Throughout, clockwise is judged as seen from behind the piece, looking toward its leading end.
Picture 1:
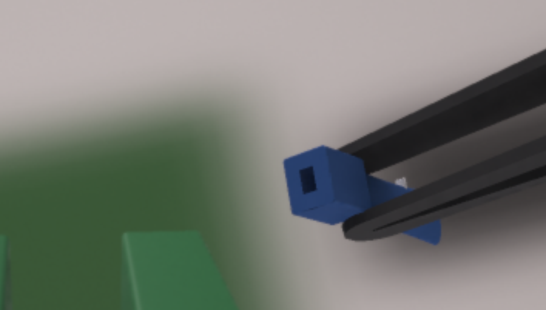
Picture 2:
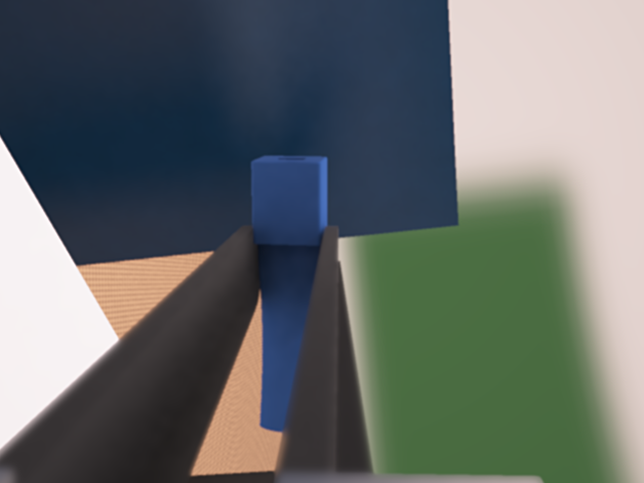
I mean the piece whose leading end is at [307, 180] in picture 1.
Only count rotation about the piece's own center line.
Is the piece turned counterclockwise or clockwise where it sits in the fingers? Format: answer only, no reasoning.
Counterclockwise
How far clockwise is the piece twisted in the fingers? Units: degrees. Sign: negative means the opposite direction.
-4.5
